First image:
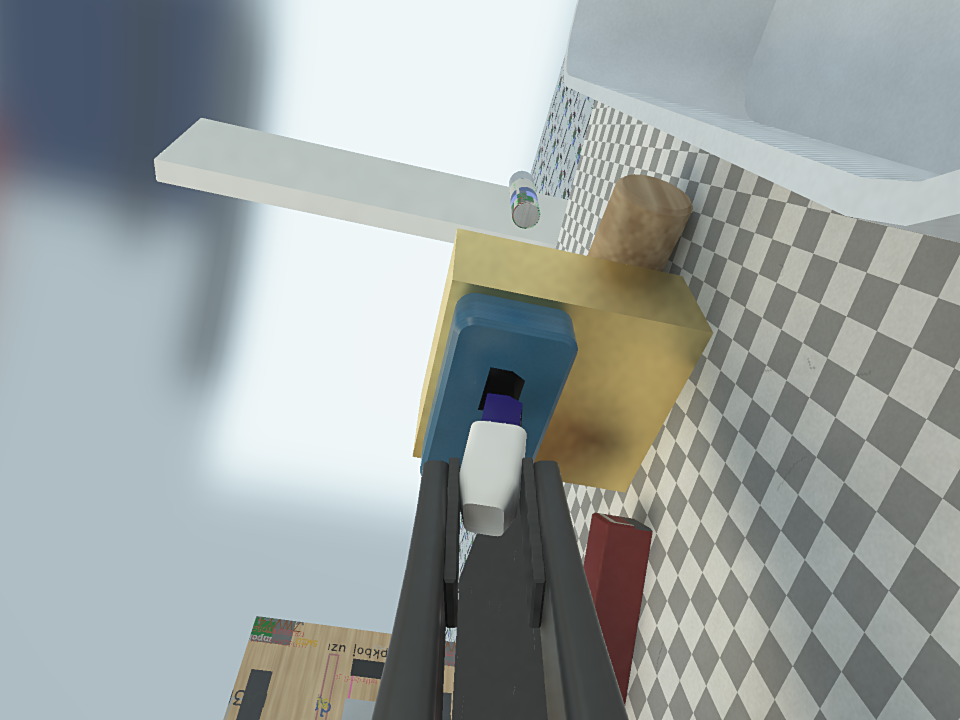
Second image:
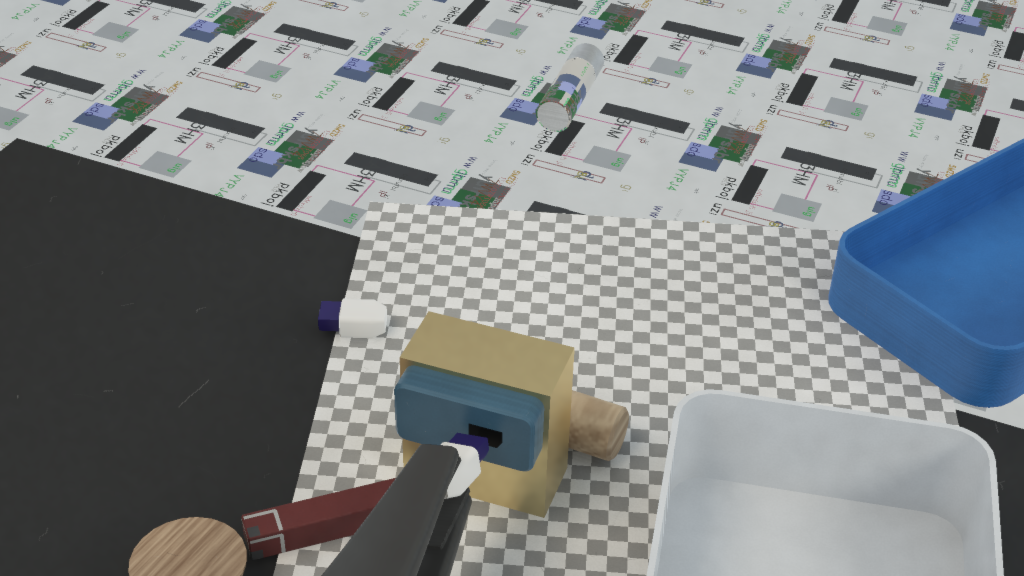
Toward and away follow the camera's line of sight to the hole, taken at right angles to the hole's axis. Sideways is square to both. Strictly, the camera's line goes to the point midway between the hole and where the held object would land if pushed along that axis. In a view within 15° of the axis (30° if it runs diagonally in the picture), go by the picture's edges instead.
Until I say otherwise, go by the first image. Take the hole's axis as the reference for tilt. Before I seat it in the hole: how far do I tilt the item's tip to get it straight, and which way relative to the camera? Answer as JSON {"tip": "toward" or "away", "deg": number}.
{"tip": "away", "deg": 5.7}
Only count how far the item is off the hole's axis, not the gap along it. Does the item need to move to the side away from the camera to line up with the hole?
No
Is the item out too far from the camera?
Yes
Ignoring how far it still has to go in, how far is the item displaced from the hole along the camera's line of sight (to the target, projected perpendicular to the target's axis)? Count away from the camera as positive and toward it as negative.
+3 mm
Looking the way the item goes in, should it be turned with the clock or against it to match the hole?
With it
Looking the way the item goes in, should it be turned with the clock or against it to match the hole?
With it
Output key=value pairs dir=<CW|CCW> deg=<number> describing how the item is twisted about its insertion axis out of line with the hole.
dir=CCW deg=12.5
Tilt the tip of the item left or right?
Left
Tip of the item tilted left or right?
Right
